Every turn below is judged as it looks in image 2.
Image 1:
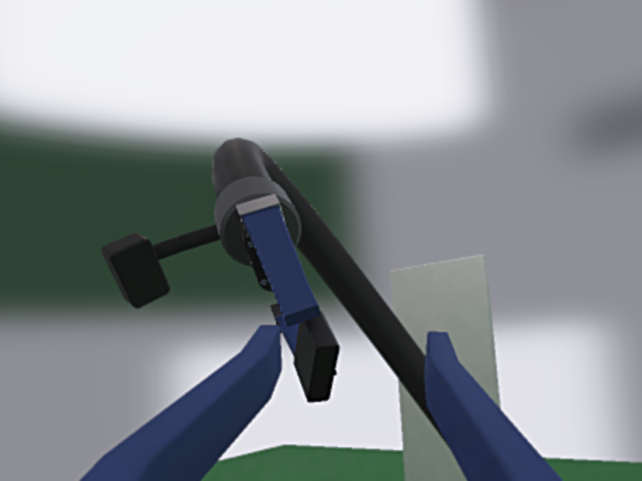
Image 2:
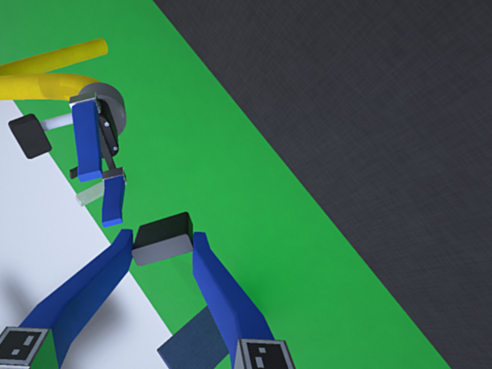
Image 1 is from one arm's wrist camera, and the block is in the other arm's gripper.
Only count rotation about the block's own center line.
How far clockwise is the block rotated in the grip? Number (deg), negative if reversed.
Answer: -21
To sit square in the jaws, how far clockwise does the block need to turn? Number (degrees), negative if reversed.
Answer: 21
